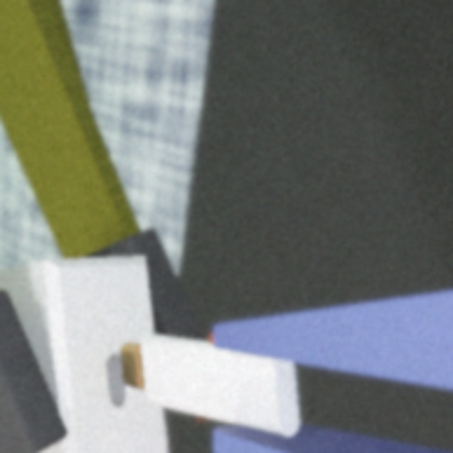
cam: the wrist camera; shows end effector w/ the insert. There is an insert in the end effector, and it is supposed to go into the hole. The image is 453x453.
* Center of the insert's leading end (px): (128, 364)
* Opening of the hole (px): (117, 380)
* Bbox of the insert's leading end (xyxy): [119, 341, 137, 387]
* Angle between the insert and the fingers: 0°
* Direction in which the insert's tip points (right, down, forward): [-0.43, 0.00, 0.90]
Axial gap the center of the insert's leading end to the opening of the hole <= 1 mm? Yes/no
Yes
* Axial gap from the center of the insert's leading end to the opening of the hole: 0.9 mm
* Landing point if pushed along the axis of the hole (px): (124, 364)
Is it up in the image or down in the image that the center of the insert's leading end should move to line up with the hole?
Down
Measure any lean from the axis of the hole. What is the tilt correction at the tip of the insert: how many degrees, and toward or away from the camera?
7° toward the camera
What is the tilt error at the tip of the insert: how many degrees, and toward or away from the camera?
7° away from the camera
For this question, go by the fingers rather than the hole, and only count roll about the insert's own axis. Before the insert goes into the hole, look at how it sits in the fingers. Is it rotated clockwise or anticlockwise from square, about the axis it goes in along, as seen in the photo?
It's rotated anticlockwise from square.
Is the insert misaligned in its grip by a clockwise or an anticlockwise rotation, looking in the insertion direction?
Anticlockwise
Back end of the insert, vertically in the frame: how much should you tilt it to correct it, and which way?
8°, up
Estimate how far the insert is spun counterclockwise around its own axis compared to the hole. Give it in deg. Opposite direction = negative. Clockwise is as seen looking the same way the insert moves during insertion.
4
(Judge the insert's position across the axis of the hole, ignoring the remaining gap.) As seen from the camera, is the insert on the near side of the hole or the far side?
far
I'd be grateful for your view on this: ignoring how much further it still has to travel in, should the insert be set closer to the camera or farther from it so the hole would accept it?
closer
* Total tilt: 11°
